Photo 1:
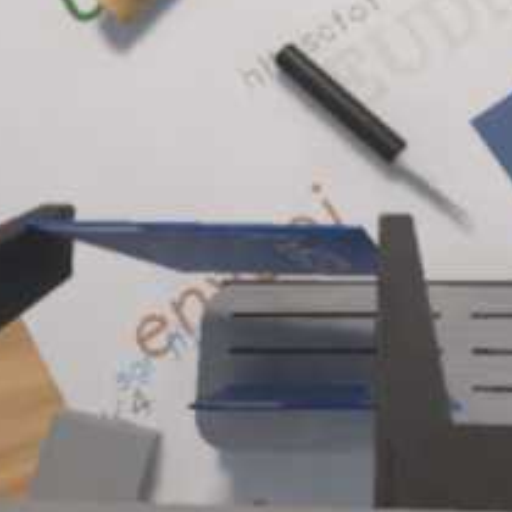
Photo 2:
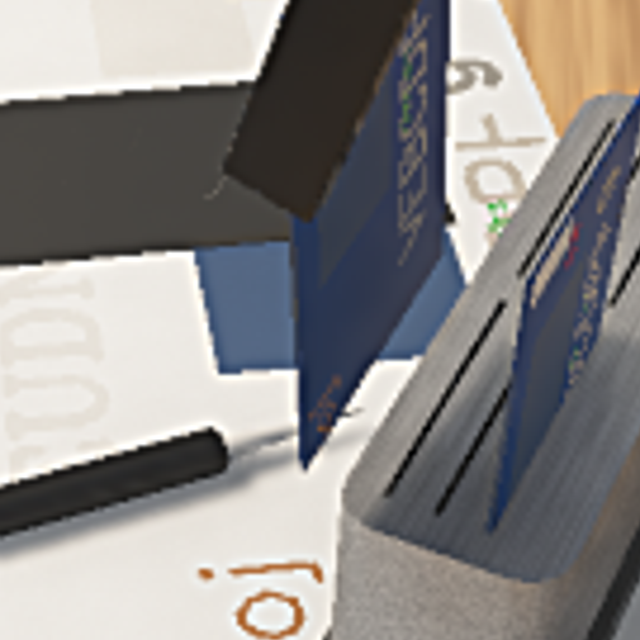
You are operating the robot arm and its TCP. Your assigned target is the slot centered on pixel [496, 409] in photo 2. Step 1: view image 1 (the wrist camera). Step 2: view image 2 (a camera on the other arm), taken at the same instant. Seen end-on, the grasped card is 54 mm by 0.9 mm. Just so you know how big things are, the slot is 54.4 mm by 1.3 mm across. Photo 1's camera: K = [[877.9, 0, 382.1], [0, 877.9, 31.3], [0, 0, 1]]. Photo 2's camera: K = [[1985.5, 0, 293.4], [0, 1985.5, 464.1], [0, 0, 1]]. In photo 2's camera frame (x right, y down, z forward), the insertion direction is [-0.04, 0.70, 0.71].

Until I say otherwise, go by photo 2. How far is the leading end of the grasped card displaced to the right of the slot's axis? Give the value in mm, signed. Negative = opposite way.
-21.0

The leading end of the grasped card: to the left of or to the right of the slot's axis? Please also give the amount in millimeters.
left, 21.0 mm

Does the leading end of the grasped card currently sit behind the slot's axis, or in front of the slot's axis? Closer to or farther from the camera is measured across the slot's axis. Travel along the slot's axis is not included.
in front

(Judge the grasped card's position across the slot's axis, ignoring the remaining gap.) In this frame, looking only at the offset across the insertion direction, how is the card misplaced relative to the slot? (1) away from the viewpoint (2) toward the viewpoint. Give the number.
2

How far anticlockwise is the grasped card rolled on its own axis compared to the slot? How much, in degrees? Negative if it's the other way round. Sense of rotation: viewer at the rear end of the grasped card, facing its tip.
-1

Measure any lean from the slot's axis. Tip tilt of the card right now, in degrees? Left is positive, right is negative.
-4°

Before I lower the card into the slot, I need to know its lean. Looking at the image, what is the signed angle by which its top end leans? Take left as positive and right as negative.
4°

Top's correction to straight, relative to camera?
4° away from the camera.

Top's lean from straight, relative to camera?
4° toward the camera.
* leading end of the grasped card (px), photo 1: (289, 273)
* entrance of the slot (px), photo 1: (335, 351)
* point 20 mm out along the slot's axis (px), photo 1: (332, 354)
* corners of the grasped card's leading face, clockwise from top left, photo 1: (188, 269), (392, 273), (392, 277), (188, 273)
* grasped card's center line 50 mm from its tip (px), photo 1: (243, 250)
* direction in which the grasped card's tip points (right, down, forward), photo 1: [0.08, 0.35, 0.93]
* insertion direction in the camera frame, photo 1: [-0.01, 0.31, 0.95]
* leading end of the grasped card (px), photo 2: (375, 358)
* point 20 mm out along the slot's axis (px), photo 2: (510, 320)
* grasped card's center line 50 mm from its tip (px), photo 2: (374, 118)
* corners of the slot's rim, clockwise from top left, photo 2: (545, 317), (552, 320), (442, 511), (435, 509)
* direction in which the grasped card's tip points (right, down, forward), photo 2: [0.03, 0.65, 0.76]
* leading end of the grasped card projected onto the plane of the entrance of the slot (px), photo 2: (369, 416)
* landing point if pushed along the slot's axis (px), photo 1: (294, 275)
